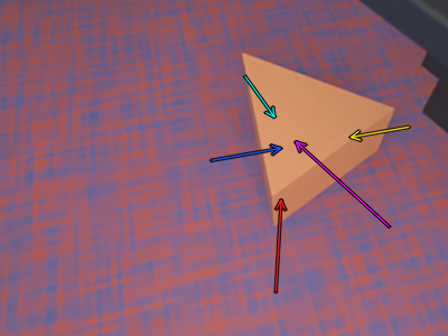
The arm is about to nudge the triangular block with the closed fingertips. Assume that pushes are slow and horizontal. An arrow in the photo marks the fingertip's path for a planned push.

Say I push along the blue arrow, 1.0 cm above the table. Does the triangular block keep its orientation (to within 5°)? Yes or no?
Yes
